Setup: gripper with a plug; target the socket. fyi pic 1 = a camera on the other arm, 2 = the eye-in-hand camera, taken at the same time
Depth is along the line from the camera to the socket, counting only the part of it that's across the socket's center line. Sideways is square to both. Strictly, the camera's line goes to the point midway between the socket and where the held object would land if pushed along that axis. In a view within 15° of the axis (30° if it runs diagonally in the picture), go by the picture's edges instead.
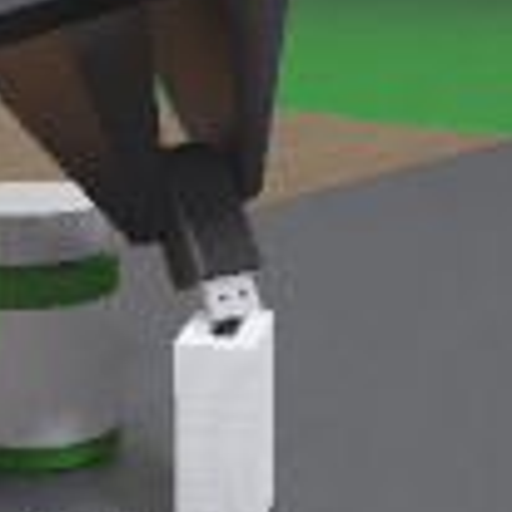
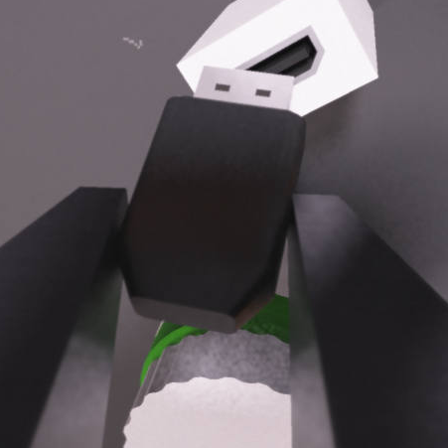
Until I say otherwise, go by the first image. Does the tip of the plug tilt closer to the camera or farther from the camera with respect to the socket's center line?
Closer

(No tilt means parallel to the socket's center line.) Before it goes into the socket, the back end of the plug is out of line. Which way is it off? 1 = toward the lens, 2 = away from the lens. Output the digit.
2

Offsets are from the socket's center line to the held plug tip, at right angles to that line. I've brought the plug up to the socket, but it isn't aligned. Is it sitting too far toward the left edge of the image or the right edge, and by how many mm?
The right edge, 1.6 mm

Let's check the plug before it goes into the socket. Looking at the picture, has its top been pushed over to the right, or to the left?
Left

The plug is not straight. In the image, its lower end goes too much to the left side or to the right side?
right

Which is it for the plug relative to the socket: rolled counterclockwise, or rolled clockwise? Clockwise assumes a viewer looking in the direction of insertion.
Clockwise

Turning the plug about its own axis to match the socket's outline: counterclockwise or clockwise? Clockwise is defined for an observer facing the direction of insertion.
Counterclockwise

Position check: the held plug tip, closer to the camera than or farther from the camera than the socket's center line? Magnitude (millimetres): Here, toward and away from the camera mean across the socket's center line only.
3.7 mm farther

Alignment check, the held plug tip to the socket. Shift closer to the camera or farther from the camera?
Closer
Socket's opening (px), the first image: (225, 328)
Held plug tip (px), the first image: (232, 317)
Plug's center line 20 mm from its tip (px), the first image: (204, 231)
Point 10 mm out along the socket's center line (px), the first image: (225, 283)
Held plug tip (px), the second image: (248, 80)
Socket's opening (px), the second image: (274, 71)
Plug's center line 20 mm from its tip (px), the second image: (219, 185)
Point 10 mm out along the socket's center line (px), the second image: (266, 92)
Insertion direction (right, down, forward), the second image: [0.18, -0.48, 0.86]
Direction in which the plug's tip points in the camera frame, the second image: [0.22, -0.83, 0.52]
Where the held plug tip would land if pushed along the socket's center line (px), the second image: (250, 77)
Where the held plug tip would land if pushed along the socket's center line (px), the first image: (232, 323)
